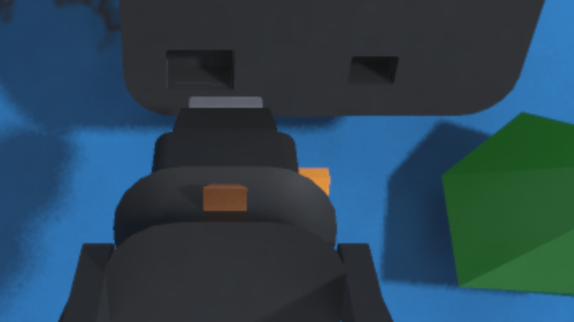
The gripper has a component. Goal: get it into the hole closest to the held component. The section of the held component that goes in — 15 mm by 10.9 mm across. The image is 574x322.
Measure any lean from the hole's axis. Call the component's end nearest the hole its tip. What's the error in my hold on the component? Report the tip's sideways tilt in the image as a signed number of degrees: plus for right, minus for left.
2°

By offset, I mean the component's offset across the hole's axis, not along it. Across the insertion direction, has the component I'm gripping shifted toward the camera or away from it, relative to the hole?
It has shifted toward the camera.

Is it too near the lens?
Yes

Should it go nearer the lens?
No

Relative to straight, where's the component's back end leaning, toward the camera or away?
It's leaning toward the camera.

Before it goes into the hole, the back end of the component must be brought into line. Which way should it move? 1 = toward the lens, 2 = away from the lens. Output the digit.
2

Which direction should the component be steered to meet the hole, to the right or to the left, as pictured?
It should be steered to the left.

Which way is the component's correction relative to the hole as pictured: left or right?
Left

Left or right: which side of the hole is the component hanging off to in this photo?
right
